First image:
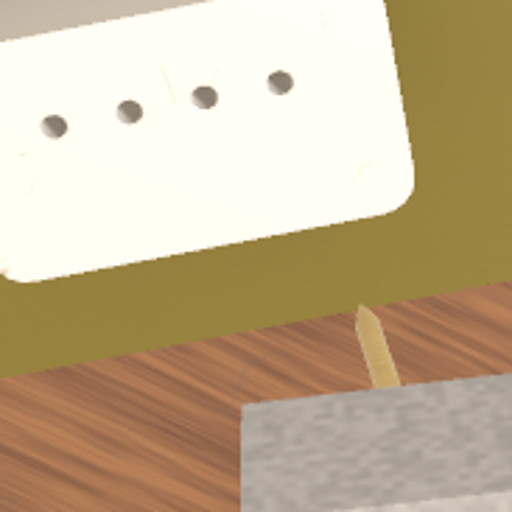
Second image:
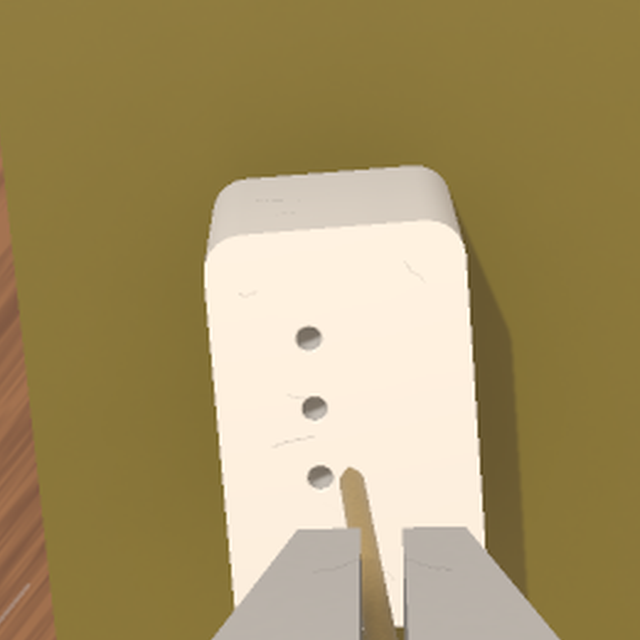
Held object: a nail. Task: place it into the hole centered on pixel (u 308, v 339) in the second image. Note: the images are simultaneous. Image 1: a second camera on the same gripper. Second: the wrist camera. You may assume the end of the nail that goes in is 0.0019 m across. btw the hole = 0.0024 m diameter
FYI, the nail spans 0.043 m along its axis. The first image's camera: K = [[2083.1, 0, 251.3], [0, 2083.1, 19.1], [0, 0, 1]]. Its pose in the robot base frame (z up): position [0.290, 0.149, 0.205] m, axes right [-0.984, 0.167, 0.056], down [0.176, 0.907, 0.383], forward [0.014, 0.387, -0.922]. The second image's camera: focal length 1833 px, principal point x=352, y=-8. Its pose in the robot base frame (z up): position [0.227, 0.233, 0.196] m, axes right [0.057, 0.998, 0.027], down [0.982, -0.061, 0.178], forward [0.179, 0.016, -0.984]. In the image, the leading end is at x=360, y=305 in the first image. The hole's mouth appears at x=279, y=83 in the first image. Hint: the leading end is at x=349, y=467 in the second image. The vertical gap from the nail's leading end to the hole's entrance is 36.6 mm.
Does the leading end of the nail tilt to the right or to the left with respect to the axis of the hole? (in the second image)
Left

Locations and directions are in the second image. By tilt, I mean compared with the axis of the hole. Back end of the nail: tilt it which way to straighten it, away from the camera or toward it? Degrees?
Away from the camera, 4°

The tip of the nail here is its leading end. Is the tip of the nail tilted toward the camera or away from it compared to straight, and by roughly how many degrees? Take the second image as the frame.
Away from the camera, 4°

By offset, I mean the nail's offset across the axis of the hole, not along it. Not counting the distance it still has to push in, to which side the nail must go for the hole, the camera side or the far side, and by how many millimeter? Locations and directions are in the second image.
To the far side, 3 mm.

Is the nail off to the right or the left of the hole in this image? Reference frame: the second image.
The right
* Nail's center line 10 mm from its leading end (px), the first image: x=384, y=377
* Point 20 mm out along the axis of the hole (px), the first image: x=295, y=180
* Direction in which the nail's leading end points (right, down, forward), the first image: [-0.13, -0.41, 0.90]
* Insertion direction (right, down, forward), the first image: [-0.06, -0.38, 0.92]
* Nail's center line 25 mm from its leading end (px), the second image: x=376, y=613
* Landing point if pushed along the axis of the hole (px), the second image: x=339, y=303
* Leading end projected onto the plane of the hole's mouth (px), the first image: x=320, y=107
